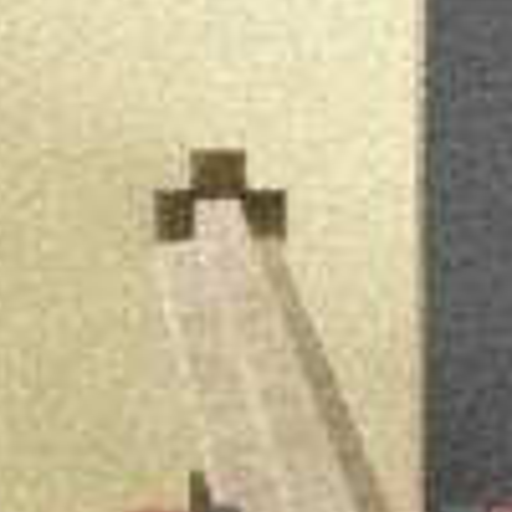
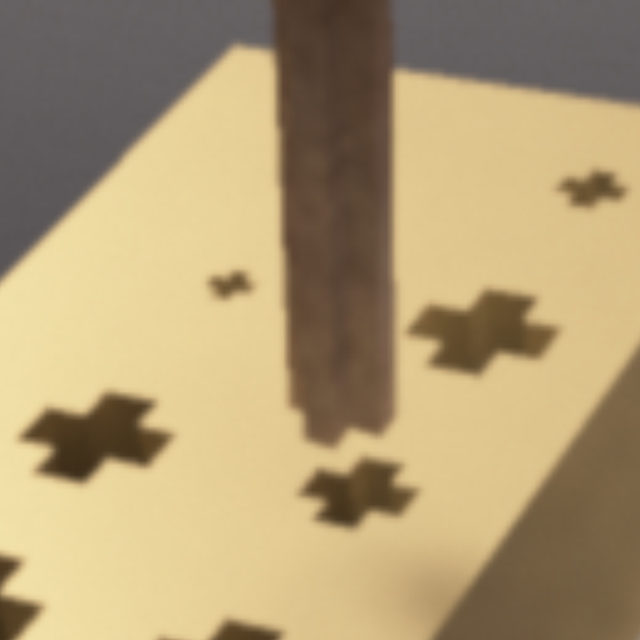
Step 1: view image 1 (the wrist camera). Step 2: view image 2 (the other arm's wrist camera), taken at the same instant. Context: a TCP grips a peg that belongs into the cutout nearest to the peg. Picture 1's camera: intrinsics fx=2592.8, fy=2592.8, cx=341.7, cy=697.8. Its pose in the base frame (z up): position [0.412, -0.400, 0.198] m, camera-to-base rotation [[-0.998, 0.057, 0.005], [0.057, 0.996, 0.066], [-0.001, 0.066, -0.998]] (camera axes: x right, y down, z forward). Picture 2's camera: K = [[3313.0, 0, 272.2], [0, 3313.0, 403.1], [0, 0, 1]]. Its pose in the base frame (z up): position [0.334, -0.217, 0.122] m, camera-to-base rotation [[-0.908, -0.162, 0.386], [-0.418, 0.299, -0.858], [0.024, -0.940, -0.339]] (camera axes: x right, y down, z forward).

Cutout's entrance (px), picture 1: [220, 217]
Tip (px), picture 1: [217, 260]
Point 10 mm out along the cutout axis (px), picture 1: [213, 247]
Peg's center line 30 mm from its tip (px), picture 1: [277, 441]
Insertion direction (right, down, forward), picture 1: [0.00, -0.34, 0.94]
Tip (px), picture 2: [342, 412]
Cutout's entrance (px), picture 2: [358, 492]
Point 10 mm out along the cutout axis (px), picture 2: [345, 376]
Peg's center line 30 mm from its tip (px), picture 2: [333, 71]
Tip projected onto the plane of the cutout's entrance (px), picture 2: [352, 502]
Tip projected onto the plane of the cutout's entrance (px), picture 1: [222, 237]
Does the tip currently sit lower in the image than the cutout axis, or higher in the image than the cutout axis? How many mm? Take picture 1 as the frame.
Lower, 1 mm
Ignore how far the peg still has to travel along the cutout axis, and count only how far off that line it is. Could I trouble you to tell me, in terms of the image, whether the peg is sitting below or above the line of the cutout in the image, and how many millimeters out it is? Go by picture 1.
Below, 1 mm
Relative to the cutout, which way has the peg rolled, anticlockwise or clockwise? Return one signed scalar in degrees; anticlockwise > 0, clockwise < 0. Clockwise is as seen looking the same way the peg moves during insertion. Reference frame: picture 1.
0
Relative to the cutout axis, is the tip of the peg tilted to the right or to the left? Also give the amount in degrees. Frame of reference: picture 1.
Left, 8 degrees
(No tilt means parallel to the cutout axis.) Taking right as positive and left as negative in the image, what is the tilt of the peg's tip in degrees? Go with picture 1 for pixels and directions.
-8°
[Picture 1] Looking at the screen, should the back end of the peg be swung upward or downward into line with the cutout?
upward
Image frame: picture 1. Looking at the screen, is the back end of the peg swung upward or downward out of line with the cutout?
downward
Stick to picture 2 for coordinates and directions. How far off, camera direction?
1 mm too close to the camera.
